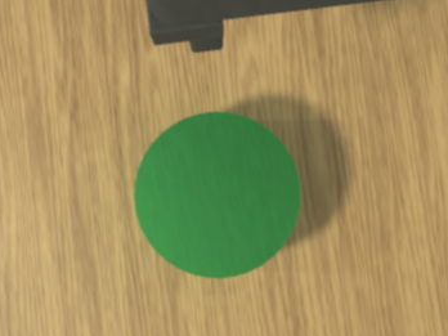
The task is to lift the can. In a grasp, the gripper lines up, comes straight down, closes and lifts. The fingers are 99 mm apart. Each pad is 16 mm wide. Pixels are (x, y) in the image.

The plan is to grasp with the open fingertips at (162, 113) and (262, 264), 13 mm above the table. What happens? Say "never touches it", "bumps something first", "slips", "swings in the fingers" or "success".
success
